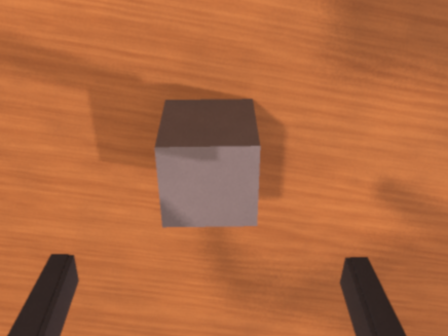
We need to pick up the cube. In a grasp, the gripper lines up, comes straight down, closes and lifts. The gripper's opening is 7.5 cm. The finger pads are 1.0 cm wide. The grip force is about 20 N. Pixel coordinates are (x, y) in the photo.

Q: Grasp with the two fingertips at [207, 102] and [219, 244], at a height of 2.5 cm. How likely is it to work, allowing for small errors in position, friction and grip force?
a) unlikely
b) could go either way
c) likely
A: c
